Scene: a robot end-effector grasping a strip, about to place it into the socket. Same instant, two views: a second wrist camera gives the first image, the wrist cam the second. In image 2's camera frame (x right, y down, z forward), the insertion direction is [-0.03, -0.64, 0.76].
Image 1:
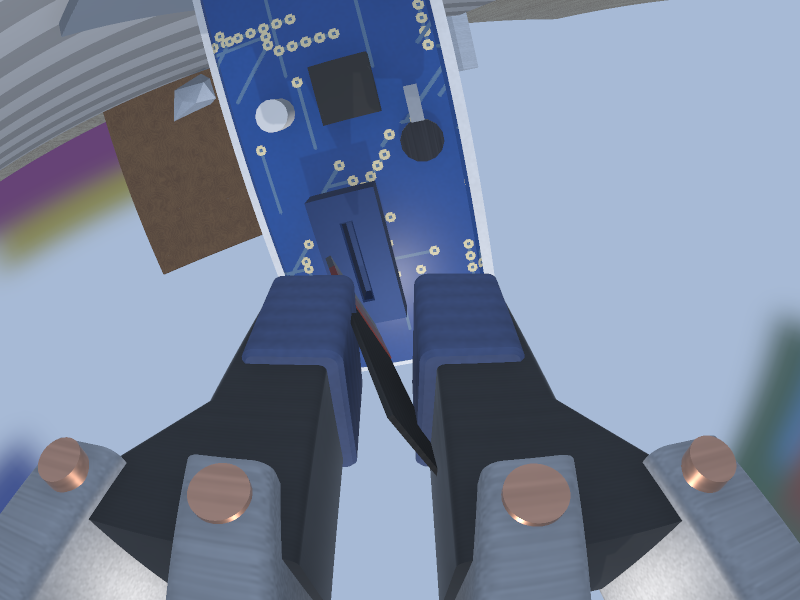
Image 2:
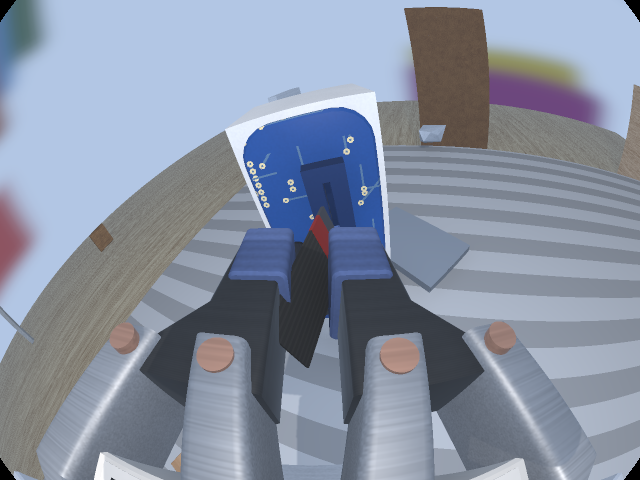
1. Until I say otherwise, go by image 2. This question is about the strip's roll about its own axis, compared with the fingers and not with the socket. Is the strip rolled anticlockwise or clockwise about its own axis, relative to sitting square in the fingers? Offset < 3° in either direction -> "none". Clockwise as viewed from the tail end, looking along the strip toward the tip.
Anticlockwise
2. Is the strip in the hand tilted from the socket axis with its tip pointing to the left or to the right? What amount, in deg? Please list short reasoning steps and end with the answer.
Tip at [334, 229]
30 mm back along its center line: [296, 327]
If it were straight, that would be at [346, 331]
The difference has a component of 48.9 px to the left
At about 5.46 px/mm, that's 48.9 / 5.46 = 9.0 mm
Its tail end leans asin(9.0 / 30) = 17° that way, so its tip points to the right
Answer: Right, 17°
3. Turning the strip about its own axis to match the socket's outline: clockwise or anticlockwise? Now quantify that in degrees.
Clockwise, 14°
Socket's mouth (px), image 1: [357, 263]
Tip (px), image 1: [351, 293]
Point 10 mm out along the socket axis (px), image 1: [351, 288]
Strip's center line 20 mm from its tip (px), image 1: [383, 366]
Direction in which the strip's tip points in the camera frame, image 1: [-0.29, -0.44, 0.85]
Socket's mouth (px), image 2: [331, 206]
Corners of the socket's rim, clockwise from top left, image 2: [323, 184], [329, 183], [339, 225], [333, 226]
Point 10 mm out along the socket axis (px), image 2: [334, 225]
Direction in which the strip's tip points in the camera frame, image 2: [0.27, -0.63, 0.73]
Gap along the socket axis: 11.7 mm
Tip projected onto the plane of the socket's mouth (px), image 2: [330, 206]
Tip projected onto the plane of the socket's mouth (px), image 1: [359, 263]
